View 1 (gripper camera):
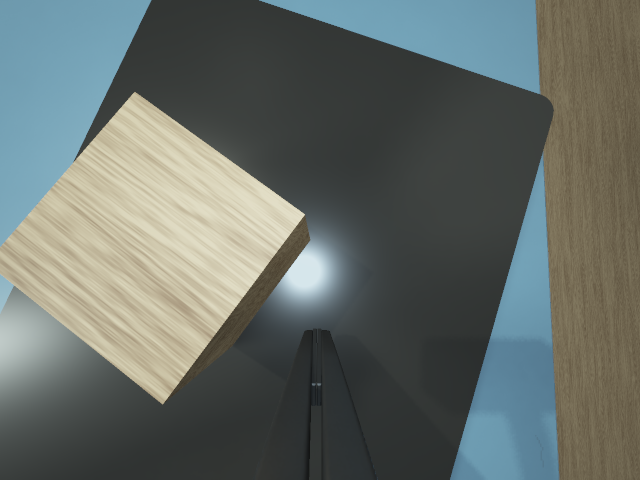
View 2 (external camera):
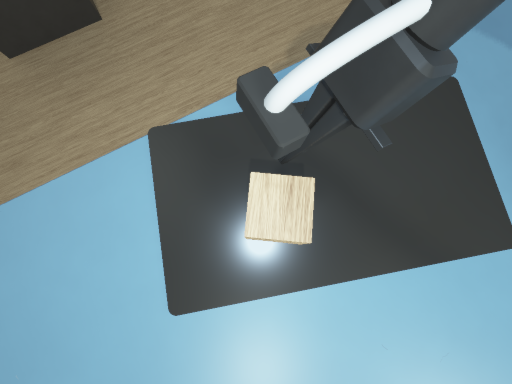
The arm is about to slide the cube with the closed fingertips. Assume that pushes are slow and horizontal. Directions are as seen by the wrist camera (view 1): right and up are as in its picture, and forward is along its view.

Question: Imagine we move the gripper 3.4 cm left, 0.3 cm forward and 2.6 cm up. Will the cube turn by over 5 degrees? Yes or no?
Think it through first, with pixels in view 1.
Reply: The push goes from (317, 337) to (232, 271).
In view 1, it goes mostly left.
The center of mass is at (194, 248). Projected to the push's height, it's at (201, 249).
The push's line passes through the center of mass.
Pushing left, through the center of mass, slides it with almost no turn.
Answer: No

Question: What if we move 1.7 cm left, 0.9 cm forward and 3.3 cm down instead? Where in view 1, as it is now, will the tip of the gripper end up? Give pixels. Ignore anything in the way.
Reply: (277, 407)
